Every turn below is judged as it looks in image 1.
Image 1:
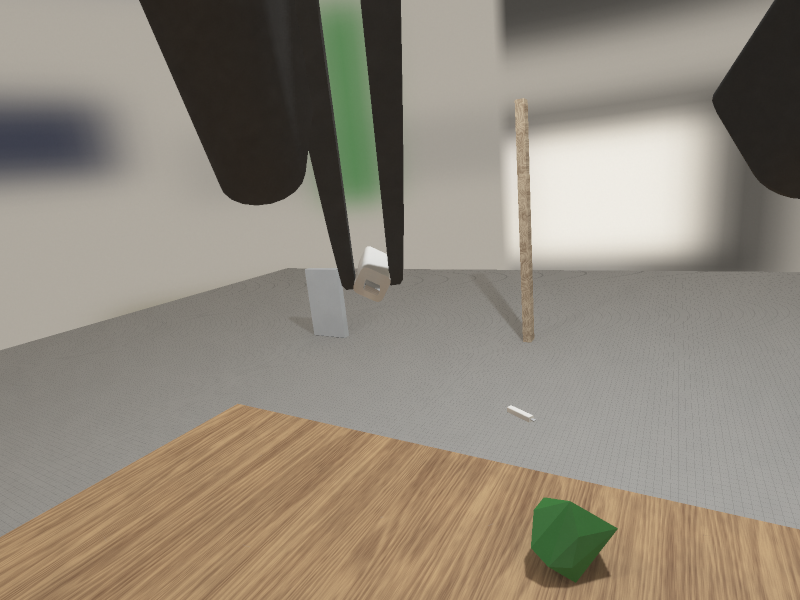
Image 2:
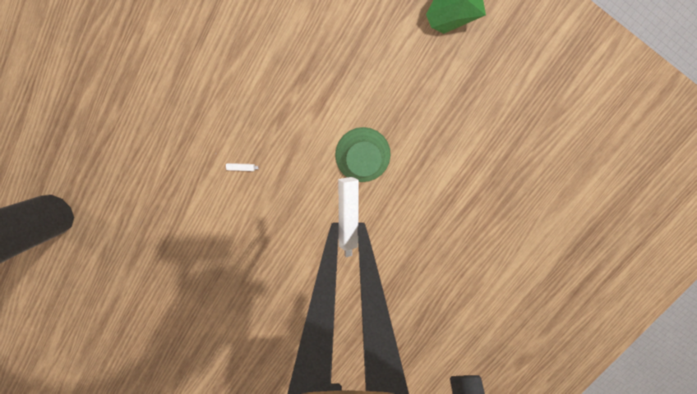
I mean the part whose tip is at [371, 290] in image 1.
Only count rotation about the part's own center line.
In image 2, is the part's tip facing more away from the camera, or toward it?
away
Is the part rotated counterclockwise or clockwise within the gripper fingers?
clockwise
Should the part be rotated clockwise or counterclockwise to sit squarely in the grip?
counterclockwise
